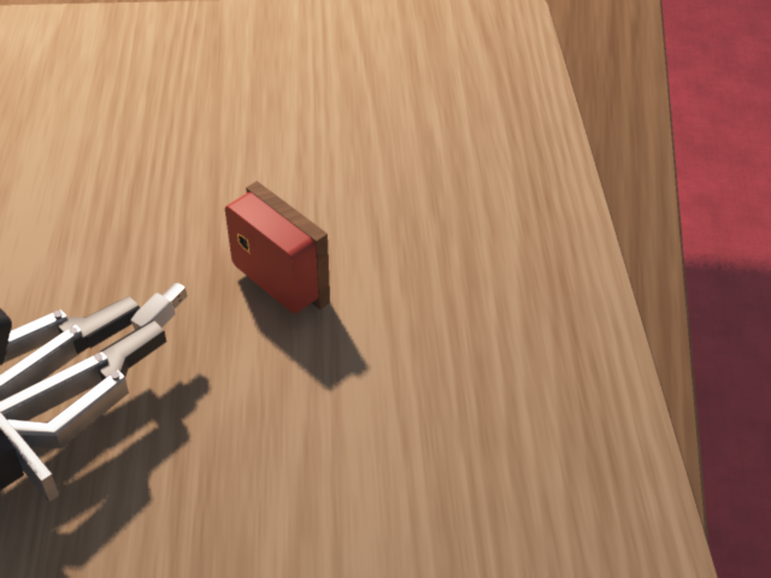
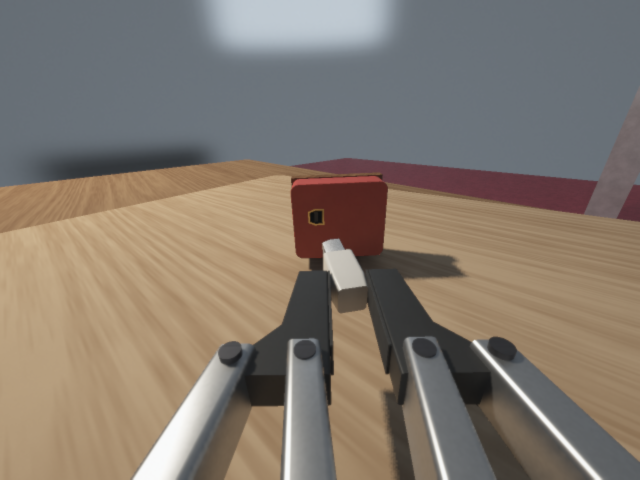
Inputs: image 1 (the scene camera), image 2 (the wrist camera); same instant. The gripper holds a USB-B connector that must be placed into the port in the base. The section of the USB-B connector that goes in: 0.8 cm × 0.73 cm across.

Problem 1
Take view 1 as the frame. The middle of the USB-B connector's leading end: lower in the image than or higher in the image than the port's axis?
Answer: lower

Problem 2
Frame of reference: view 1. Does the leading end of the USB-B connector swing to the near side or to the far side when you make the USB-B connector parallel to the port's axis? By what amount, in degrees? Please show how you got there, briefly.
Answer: Leading end at (181, 288)
20 mm back along its center line: (156, 313)
If it were straight, that would be at (151, 307)
The difference has a component of 0.2 px to the near side
At about 0.59 px/mm, that's 0.2 / 0.59 = 0.3 mm
Its rear end leans asin(0.3 / 20) = 1° that way, so its leading end points to the far side
Answer: near side, 1°

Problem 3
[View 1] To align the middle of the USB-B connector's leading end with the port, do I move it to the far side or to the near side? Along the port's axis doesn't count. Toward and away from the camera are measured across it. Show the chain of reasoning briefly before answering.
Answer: View 1: leading end at (181, 288), port at (243, 242)
View 2: leading end at (330, 247), port at (316, 217)
Let g be the gap along the axis, d the offset away from view 1's camera, and s the offset downward in view 1
s ≈ 3.0 mm
In view 1 it looks 41.4 mm out along the axis: 0.92 g + 0.4 d = 41.4
In view 2 it looks 6.1 mm across the axis (right is positive): -0.61 d + 0.79 s = 6.1
Solving: g = 47.7 mm, d = -6.1 mm
Answer: far side

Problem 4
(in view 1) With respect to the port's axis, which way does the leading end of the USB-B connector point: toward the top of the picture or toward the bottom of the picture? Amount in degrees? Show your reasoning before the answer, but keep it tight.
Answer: Leading end at (181, 288)
20 mm back along its center line: (156, 313)
If it were straight, that would be at (151, 307)
The difference has a component of 7.1 px toward the bottom of the picture
At about 1.89 px/mm, that's 7.1 / 1.89 = 3.8 mm
Its rear end leans asin(3.8 / 20) = 11° that way, so its leading end points toward the top of the picture
Answer: up, 11°
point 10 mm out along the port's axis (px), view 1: (229, 251)
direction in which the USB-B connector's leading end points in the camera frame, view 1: [0.59, -0.66, 0.47]
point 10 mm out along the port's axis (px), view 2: (316, 223)
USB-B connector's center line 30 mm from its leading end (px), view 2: (350, 294)
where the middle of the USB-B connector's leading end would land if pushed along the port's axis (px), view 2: (326, 212)
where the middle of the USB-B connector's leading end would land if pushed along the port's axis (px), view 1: (250, 244)
